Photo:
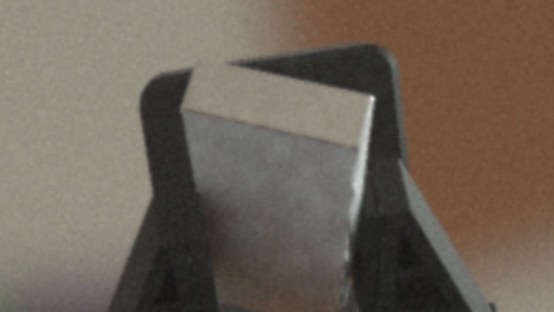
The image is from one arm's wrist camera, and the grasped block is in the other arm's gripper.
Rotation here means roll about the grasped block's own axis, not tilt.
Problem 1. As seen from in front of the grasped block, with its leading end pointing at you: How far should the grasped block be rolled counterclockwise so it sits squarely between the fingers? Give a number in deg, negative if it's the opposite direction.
24
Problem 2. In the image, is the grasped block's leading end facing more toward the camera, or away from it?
toward
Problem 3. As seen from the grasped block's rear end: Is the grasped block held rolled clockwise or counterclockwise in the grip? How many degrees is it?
counterclockwise, 24°
